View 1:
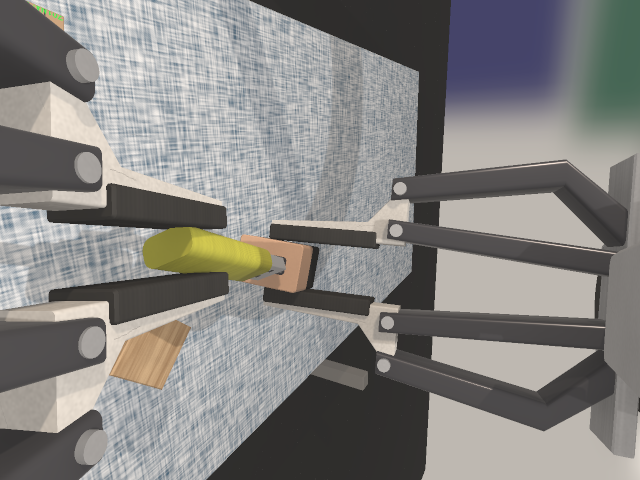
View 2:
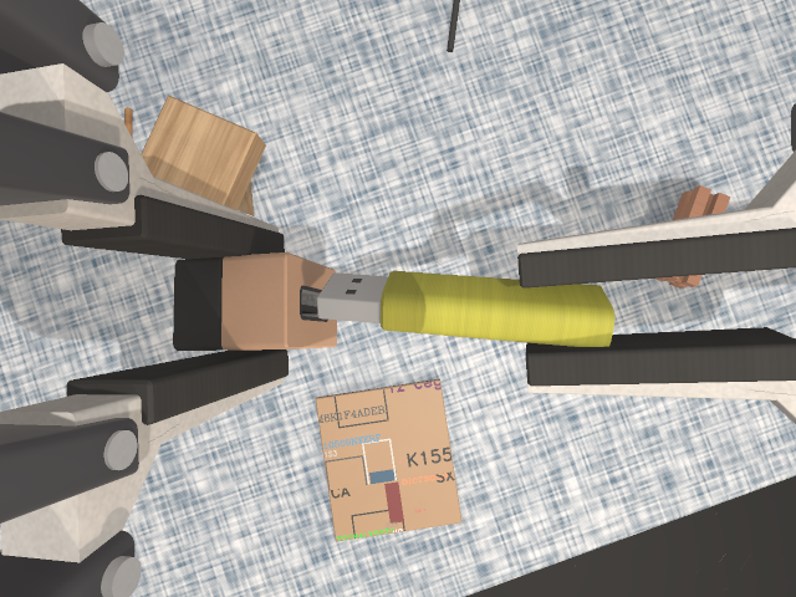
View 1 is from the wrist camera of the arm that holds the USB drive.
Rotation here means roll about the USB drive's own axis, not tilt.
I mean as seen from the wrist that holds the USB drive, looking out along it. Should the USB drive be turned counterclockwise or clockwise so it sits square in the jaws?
Clockwise
